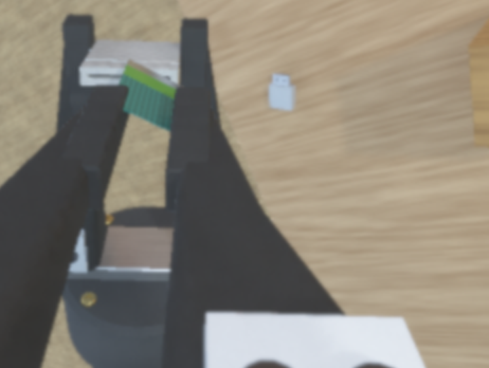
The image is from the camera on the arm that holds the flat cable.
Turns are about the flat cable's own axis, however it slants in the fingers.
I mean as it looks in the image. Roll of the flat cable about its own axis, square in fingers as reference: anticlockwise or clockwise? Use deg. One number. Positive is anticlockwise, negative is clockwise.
-27
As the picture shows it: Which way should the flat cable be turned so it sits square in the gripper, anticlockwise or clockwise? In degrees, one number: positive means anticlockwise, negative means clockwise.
27
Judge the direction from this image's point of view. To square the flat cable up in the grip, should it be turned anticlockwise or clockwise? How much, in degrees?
Anticlockwise, 27 degrees
